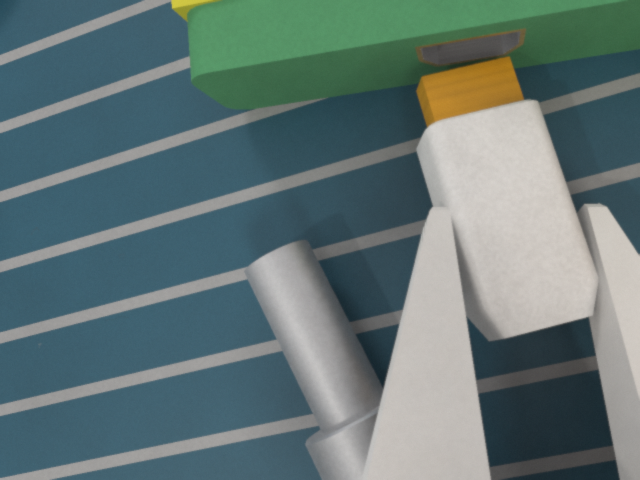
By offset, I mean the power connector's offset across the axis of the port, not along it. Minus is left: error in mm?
-3 mm

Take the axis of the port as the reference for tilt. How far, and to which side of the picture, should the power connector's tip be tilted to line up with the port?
11° to the right

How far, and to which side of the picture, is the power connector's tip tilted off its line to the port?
11° to the left

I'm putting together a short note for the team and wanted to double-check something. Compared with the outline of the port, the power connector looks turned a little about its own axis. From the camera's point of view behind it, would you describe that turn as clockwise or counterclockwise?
Clockwise

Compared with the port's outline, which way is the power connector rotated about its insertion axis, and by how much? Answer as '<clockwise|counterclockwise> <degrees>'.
clockwise 16

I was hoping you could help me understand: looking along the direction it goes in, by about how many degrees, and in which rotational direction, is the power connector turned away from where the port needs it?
16° clockwise

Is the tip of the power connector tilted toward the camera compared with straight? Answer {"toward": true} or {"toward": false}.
{"toward": false}

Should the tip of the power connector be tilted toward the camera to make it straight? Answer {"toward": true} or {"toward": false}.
{"toward": true}

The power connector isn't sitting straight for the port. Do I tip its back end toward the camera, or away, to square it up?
Away

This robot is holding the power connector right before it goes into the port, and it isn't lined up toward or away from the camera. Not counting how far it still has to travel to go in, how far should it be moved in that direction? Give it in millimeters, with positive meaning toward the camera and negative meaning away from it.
+3 mm

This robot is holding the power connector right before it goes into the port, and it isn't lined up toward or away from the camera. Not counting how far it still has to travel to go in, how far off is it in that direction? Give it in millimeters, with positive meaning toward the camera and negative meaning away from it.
-3 mm
